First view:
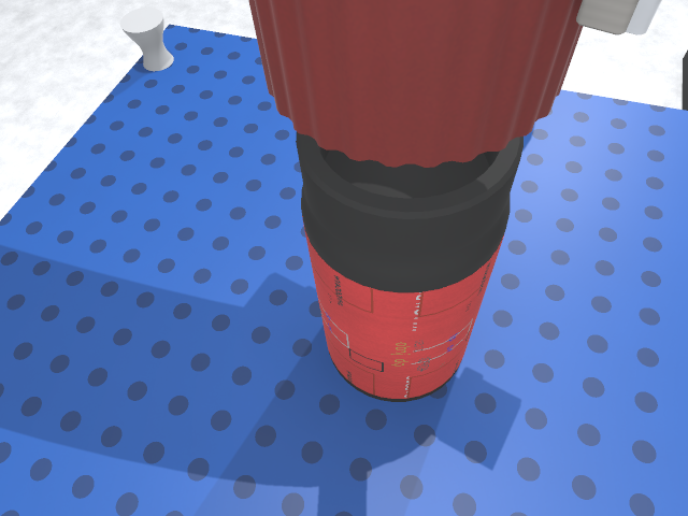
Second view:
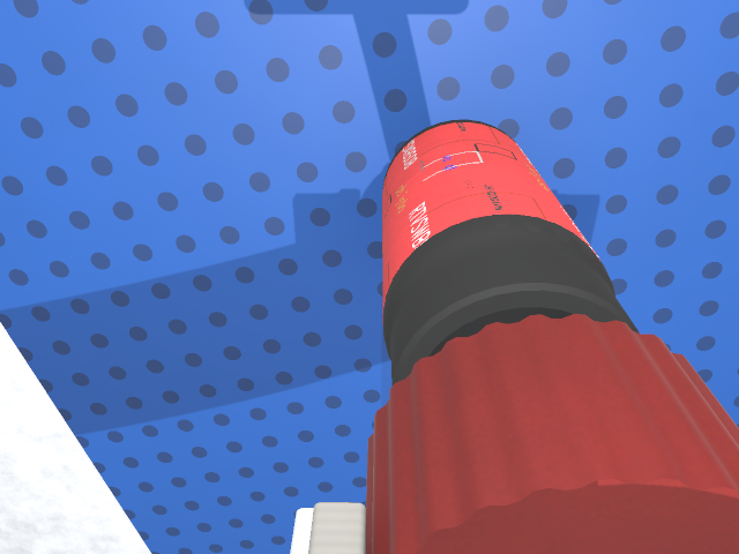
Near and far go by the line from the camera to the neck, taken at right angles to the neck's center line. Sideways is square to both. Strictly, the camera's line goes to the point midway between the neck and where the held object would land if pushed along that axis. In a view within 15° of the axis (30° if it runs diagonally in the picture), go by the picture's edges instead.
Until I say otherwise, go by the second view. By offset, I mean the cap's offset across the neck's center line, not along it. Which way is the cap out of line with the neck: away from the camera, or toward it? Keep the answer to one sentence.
It is out of line toward the camera.
